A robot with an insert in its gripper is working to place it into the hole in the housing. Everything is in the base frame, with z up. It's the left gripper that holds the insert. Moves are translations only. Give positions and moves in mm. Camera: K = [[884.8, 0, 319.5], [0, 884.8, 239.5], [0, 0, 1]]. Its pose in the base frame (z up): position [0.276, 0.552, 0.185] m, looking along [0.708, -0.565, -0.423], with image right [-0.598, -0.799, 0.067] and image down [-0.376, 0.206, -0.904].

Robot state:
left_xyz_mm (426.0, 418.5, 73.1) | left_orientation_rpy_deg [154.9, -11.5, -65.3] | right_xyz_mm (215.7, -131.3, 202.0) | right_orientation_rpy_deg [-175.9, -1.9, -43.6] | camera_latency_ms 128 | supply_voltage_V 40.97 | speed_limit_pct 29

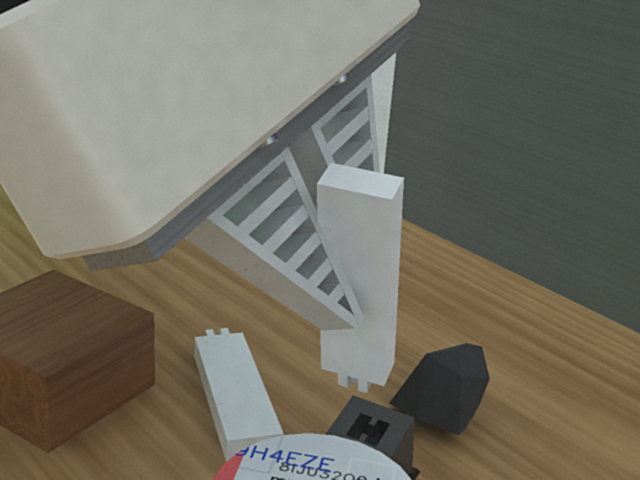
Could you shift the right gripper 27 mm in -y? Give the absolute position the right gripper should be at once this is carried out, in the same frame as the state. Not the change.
(215.7, -158.3, 202.0)
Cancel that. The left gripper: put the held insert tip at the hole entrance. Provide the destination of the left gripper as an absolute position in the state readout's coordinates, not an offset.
(427.0, 411.5, 52.6)
